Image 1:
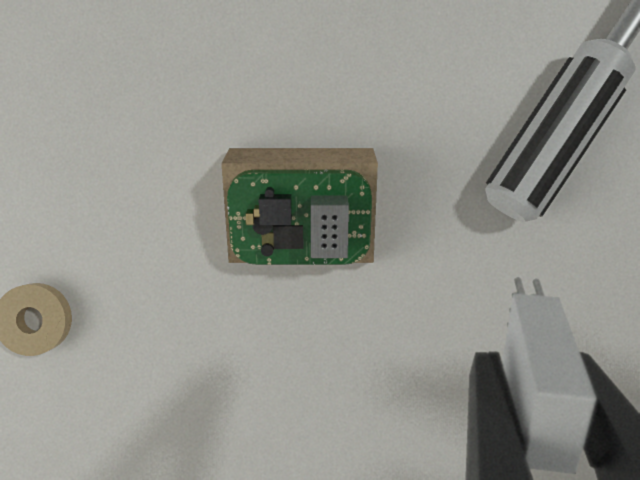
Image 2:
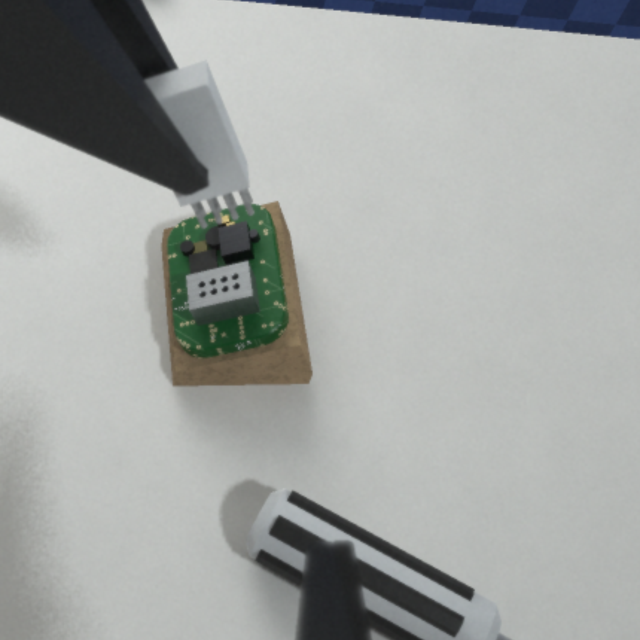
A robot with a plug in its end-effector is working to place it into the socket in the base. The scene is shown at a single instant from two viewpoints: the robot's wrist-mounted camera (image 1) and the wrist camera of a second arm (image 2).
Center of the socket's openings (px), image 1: (329, 232)
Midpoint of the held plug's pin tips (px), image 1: (522, 303)
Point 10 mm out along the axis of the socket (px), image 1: (330, 244)
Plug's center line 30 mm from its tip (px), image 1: (549, 406)
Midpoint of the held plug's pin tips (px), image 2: (227, 214)
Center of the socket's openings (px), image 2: (218, 285)
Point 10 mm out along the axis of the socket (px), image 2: (209, 267)
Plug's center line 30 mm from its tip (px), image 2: (180, 108)
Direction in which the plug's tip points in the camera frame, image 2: [0.36, 0.60, 0.72]
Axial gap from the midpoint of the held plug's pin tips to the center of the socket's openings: 81 mm
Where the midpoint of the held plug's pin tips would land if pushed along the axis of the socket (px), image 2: (301, 381)
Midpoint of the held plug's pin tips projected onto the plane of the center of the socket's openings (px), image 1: (445, 175)

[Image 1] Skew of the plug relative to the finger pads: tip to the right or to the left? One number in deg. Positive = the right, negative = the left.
9

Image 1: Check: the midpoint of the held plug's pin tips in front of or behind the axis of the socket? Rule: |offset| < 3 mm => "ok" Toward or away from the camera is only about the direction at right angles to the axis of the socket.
In front

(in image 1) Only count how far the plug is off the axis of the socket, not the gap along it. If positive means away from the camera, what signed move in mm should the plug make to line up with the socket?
+8 mm

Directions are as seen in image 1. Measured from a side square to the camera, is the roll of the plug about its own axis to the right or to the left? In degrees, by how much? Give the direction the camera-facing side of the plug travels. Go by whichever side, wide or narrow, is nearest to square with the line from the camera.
Right, 20 degrees

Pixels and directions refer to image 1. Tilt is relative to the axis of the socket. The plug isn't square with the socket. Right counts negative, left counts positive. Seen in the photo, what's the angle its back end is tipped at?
10°

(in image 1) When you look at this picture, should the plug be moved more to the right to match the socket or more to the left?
left

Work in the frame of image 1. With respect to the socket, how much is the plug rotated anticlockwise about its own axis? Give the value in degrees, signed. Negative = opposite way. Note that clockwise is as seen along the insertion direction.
0

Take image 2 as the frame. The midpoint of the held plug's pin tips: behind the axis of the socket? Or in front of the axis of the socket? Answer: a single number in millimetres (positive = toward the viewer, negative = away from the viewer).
42
